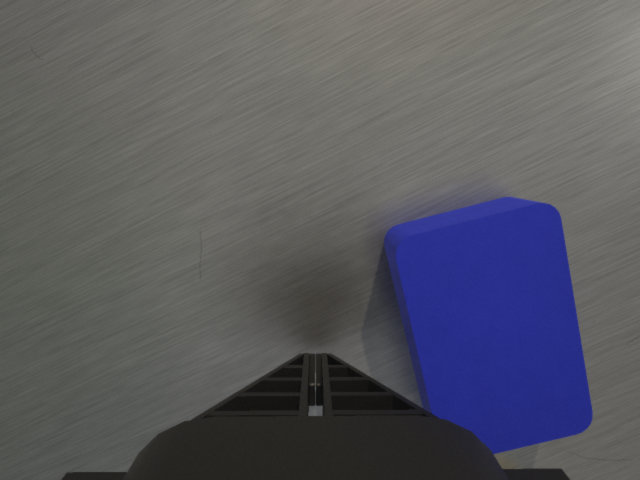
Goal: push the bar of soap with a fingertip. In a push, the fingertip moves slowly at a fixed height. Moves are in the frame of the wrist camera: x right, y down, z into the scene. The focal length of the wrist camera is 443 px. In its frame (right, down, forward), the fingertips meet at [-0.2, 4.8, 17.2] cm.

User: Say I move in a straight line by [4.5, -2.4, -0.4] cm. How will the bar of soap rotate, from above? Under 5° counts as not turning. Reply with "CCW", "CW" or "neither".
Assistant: CW

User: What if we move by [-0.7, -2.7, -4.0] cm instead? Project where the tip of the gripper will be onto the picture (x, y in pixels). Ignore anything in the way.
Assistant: [291, 309]
